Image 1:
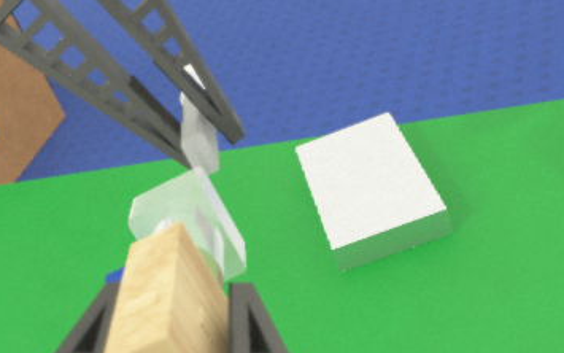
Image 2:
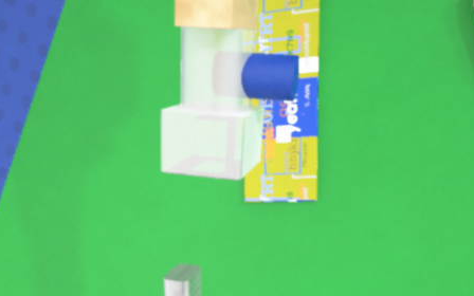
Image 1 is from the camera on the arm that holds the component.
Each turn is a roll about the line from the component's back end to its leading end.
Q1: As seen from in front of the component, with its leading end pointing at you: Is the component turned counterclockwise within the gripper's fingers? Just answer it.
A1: no
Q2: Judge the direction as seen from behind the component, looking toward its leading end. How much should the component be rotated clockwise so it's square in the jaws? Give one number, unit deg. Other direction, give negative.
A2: 28
